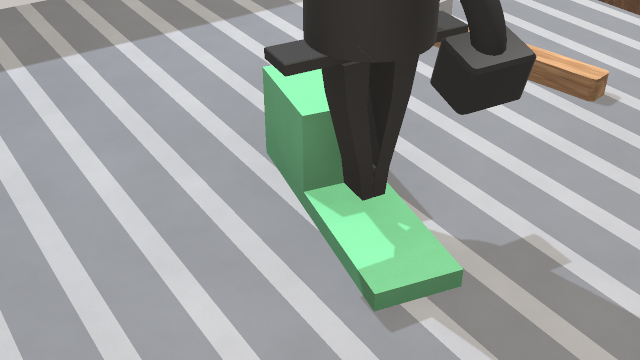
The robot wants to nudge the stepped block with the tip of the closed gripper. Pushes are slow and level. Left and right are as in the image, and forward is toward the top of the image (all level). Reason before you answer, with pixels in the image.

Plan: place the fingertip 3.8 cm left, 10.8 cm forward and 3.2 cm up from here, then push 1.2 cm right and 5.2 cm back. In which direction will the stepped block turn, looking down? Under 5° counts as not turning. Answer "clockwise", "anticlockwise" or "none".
Center of mass: (331, 148)
Path: (297, 48) to (316, 85)
Looking along the push, its line passes 0.2 cm right of the center of mass.
That leaves almost no lever to turn it.
Answer: none
